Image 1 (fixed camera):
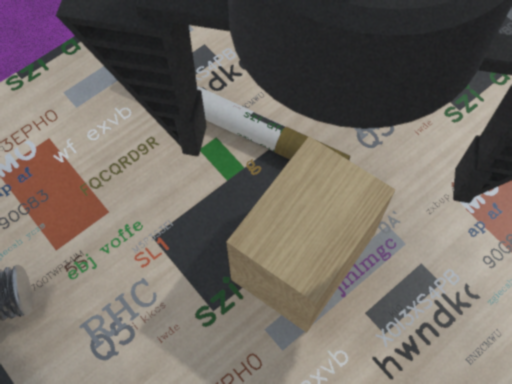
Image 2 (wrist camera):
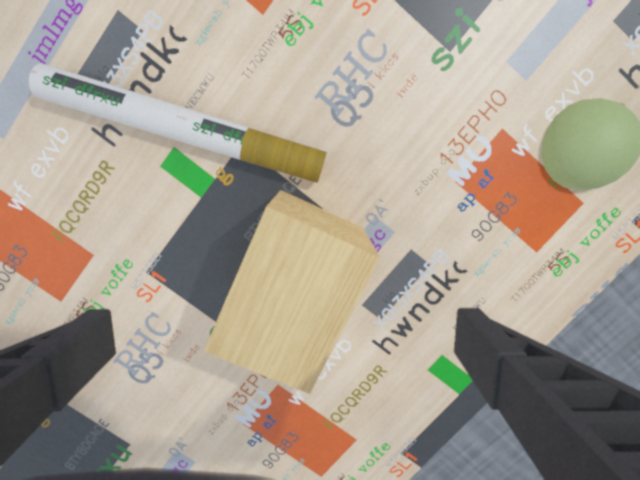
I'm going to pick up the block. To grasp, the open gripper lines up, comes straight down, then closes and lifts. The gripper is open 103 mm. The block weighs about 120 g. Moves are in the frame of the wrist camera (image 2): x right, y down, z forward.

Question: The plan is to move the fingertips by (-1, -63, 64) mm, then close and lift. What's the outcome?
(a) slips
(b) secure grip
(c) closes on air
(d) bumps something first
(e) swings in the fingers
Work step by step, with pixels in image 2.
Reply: Open fingertips: (185, 163) and (406, 163)
Their height above the table: 22 mm
Way in: clear.
Between the pads: nothing. They close 9 mm to the side of it.
Answer: c
